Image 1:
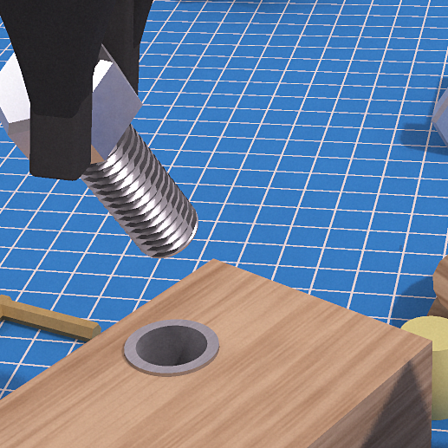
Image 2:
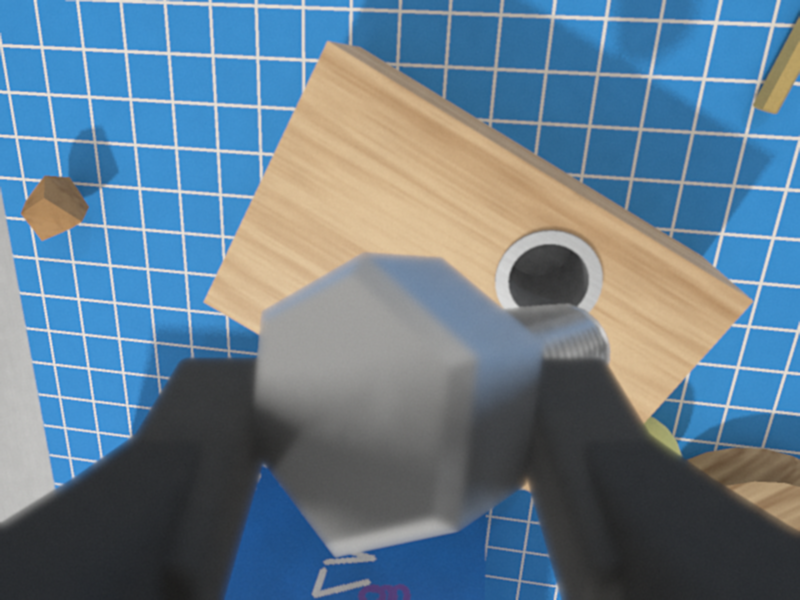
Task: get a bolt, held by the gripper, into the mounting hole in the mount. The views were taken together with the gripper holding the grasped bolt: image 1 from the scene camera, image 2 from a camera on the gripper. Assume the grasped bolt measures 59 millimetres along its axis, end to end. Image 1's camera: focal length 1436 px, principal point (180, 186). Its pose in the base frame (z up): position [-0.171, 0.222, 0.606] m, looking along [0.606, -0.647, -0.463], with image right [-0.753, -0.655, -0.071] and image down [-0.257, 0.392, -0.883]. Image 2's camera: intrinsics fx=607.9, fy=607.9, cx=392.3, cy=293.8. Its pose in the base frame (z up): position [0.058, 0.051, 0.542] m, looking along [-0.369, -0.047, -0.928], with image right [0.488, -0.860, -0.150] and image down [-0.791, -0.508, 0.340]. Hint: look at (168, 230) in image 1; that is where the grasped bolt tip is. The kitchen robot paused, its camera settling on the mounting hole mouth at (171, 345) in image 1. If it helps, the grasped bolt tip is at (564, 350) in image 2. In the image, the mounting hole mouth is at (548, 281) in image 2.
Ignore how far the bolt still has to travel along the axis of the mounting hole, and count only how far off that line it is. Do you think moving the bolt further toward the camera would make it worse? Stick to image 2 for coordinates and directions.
No
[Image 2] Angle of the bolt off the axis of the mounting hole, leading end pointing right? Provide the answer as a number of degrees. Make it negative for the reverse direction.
20.2
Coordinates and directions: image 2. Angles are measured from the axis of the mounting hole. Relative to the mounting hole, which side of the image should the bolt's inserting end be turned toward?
Left
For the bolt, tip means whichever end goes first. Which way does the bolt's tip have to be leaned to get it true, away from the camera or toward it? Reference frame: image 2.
Toward
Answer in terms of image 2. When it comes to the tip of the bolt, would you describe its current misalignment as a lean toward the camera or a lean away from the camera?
Away
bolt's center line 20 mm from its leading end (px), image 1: (130, 182)
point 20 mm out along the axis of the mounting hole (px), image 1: (165, 273)
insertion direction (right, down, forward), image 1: [0.07, 0.88, 0.46]
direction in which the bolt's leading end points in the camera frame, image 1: [0.41, 0.55, 0.73]
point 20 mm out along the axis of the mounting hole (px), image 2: (557, 316)
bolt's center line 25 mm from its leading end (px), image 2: (501, 367)
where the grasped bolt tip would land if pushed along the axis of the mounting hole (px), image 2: (548, 289)
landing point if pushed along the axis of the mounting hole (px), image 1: (178, 345)
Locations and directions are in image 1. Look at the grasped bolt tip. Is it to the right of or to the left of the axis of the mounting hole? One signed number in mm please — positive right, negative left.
1.6
